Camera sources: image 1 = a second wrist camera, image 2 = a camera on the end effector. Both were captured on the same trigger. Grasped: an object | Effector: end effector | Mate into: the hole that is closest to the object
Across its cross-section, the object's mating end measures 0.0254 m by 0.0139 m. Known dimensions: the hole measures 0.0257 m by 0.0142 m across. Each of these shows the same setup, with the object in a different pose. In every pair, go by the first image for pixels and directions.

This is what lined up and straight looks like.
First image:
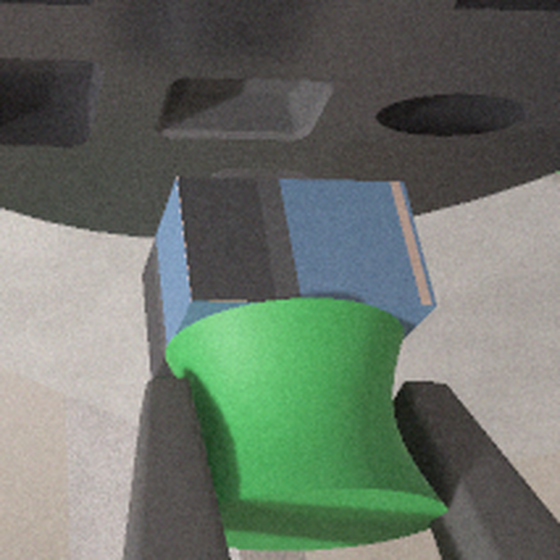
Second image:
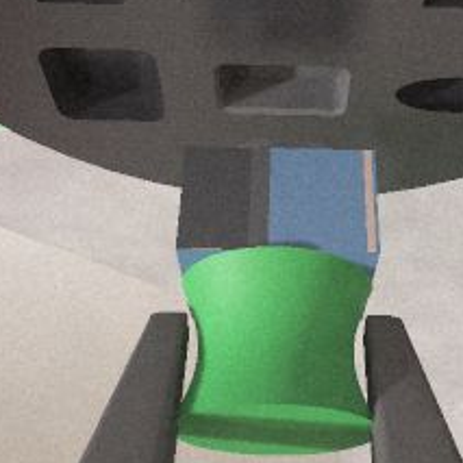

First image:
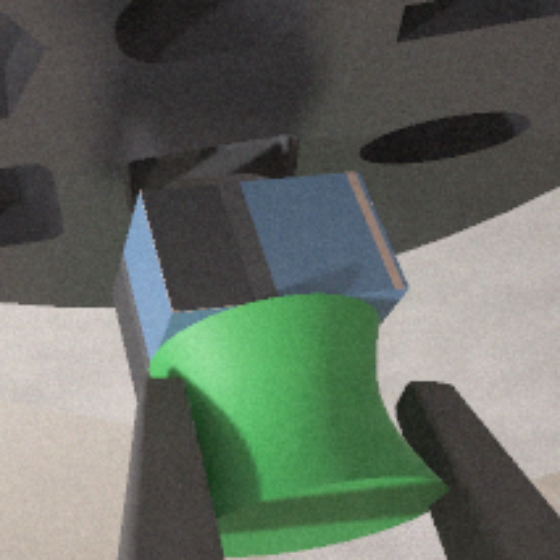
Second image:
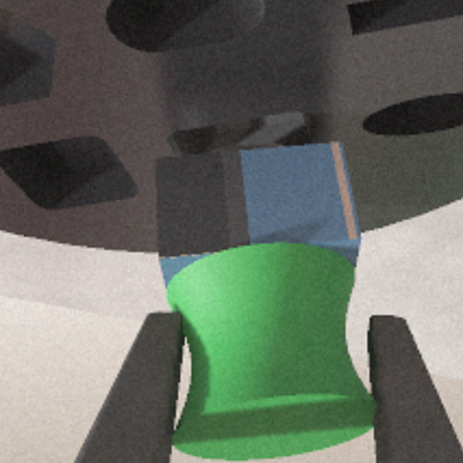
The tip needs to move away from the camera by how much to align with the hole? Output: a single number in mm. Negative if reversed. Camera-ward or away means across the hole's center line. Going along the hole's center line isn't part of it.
-2.3
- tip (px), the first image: (210, 187)

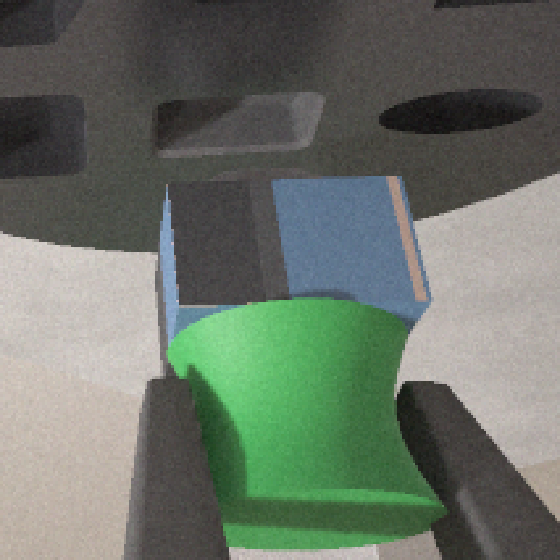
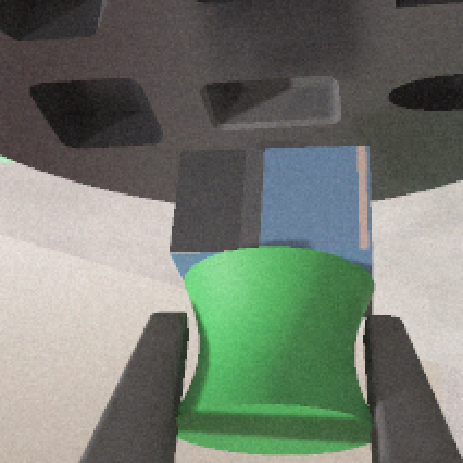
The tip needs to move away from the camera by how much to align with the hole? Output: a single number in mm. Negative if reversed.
-1.2
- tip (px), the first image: (258, 180)
